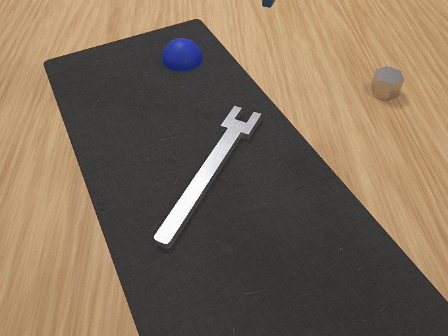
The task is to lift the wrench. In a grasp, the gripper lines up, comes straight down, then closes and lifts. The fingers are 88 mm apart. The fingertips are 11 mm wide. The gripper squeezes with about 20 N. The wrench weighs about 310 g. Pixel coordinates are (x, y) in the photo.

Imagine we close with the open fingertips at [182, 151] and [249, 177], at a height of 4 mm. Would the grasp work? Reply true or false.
true
